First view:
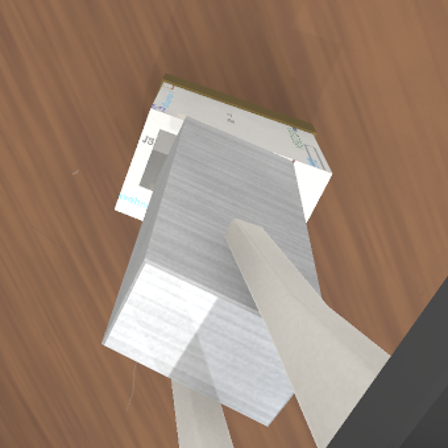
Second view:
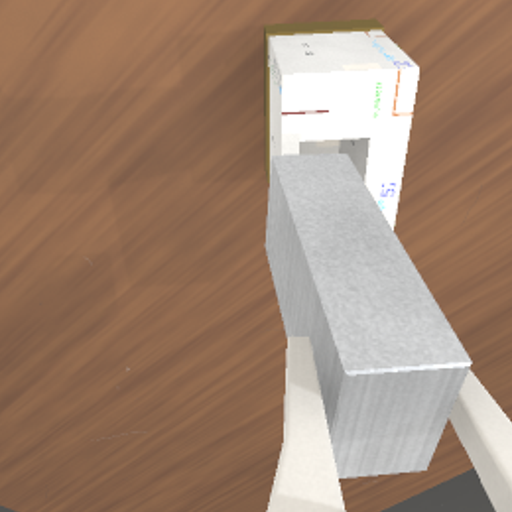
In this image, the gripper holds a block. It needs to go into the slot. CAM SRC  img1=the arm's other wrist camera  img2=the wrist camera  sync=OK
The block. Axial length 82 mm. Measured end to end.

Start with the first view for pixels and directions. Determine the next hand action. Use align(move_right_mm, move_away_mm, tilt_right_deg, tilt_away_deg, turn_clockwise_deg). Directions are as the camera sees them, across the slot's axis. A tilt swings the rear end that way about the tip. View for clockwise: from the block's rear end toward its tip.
align(-9.0, 11.2, 1, -3, -4)
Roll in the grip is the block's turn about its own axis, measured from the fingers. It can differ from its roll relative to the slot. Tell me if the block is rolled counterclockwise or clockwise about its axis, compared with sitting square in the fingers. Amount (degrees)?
Clockwise, 1°
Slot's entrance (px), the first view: (195, 175)
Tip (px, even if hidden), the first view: (222, 167)
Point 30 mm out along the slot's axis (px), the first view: (190, 211)
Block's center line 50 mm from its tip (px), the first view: (215, 253)
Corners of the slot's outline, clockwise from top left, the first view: (159, 128), (257, 164), (230, 221), (138, 185)
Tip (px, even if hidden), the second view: (303, 201)
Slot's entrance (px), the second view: (331, 184)
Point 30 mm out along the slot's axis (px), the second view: (349, 233)
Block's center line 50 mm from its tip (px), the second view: (346, 311)
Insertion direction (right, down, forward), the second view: [-0.04, -0.55, 0.84]
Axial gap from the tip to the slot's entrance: 18.2 mm
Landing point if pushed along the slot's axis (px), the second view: (295, 173)
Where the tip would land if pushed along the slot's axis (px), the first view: (223, 149)
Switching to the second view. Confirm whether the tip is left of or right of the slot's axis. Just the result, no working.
Left
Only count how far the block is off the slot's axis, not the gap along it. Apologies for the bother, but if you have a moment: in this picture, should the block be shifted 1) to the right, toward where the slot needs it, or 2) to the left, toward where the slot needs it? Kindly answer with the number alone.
1
